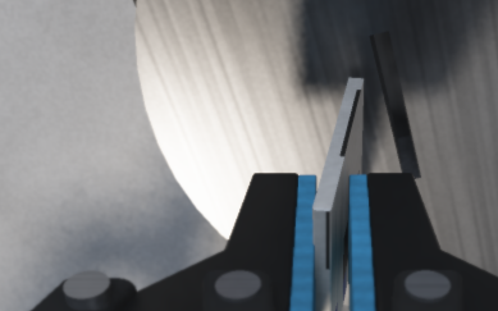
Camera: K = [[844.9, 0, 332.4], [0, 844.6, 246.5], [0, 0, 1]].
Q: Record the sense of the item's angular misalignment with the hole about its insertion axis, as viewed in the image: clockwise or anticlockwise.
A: clockwise
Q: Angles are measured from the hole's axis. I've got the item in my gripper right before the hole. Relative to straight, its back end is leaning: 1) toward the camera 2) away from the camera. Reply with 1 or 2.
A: 1
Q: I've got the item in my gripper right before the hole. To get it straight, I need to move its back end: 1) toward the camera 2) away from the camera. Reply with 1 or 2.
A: 2
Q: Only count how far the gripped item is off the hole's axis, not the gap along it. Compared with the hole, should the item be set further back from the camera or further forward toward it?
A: Further forward
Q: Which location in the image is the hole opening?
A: (396, 110)
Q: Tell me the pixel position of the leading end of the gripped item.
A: (355, 151)
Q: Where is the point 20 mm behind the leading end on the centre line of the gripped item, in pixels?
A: (336, 232)
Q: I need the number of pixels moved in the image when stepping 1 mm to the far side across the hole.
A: 6.1
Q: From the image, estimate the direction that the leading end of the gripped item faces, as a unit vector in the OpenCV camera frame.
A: [0.14, -0.61, 0.78]
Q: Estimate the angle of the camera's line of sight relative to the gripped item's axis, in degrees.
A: 32
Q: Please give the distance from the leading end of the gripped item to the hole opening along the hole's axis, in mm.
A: 2
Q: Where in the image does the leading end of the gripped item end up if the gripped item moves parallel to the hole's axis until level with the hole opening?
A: (354, 145)
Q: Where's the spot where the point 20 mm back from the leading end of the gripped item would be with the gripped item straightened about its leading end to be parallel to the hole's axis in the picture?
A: (360, 234)
